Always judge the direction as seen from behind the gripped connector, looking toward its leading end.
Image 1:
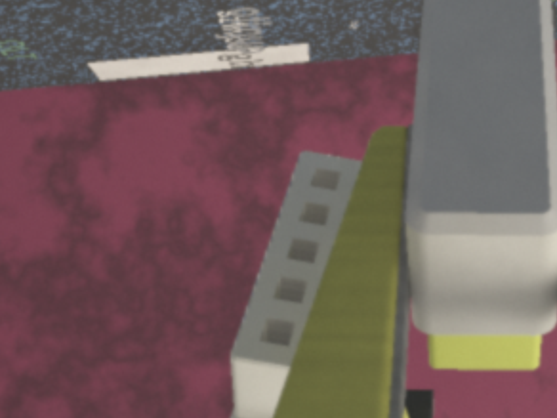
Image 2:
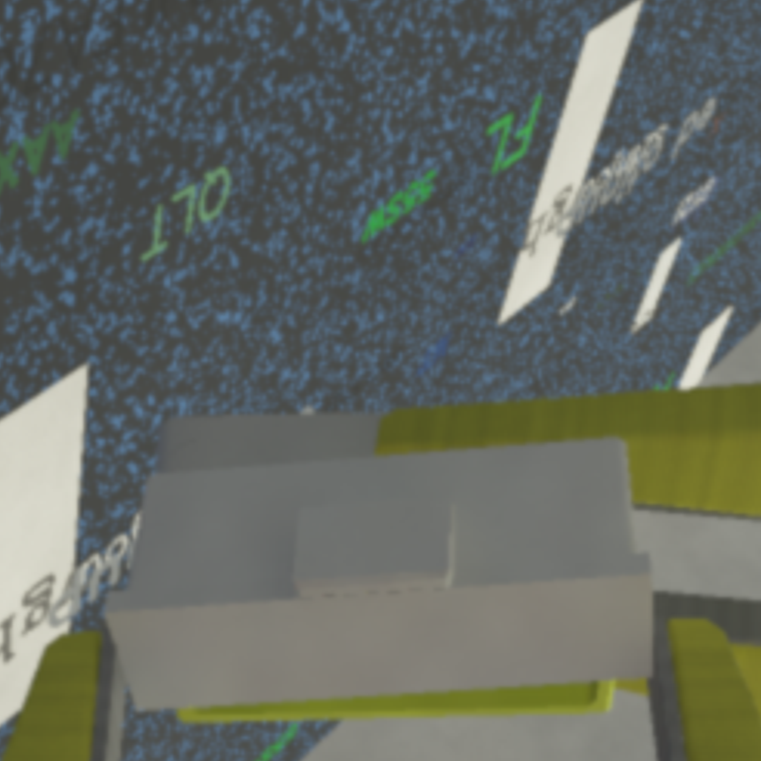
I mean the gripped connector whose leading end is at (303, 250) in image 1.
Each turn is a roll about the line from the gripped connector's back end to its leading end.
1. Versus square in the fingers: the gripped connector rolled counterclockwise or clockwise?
counterclockwise

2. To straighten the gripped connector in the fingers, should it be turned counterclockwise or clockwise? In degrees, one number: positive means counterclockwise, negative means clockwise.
-6
